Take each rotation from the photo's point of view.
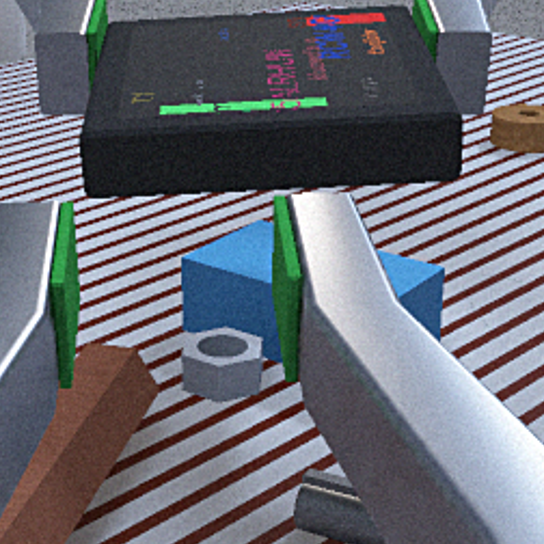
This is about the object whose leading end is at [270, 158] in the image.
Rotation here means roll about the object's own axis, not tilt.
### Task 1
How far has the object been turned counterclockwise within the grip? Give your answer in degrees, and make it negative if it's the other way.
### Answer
3
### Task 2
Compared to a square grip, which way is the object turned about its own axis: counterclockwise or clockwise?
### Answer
Counterclockwise
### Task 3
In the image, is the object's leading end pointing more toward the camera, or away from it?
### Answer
Toward
